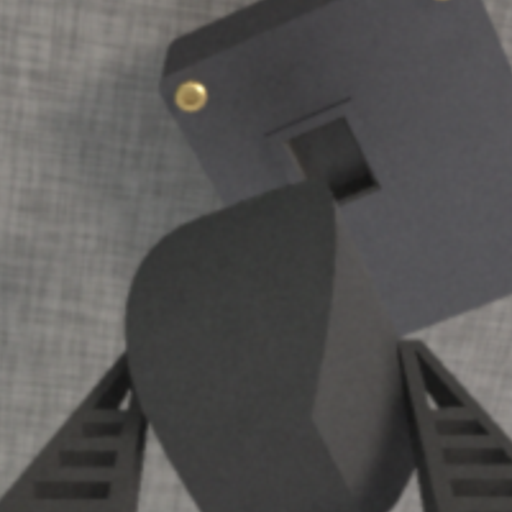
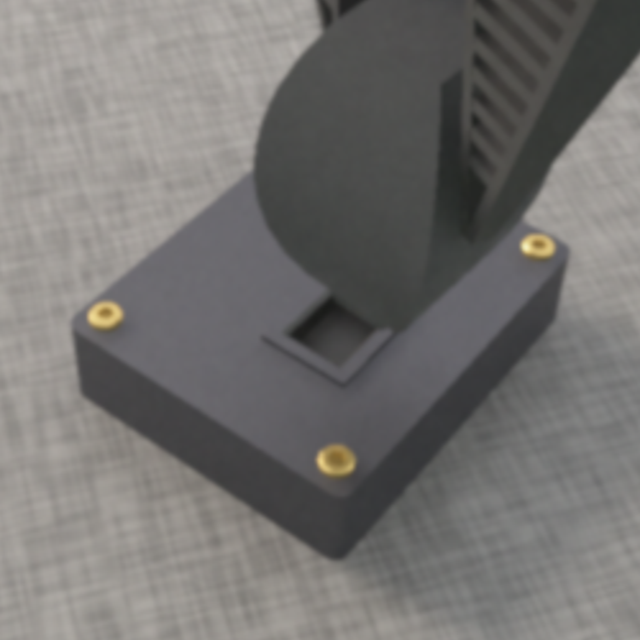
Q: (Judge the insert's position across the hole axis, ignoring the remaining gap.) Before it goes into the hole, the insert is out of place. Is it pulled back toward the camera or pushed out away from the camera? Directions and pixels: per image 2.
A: Pulled back
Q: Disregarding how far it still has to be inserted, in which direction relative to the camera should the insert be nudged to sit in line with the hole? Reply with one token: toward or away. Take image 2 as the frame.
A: away
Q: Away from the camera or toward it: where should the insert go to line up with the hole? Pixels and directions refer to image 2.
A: Away from it
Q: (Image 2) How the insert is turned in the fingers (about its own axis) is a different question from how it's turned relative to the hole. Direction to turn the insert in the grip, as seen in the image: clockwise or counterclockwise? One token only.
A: clockwise
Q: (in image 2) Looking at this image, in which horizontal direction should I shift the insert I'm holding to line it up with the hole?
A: To the left.
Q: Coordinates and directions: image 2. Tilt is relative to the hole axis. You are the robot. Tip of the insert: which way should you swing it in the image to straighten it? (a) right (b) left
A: a
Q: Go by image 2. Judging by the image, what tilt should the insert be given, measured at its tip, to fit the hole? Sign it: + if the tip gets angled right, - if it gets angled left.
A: 2°
